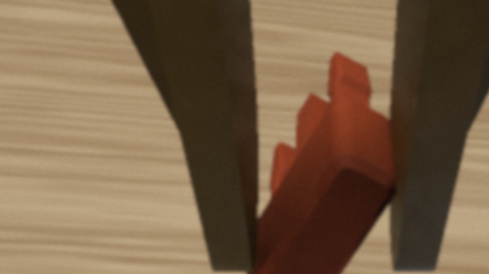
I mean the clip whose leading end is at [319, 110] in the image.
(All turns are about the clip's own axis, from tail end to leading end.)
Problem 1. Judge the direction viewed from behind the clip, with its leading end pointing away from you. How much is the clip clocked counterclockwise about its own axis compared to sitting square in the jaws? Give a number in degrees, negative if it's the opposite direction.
-30
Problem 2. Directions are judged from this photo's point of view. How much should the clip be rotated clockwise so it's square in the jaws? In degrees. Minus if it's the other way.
-30
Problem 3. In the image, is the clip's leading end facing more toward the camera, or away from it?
away
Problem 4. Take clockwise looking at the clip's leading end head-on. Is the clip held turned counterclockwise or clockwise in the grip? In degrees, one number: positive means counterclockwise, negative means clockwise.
30
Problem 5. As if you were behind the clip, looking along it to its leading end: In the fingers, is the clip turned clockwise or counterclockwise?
clockwise
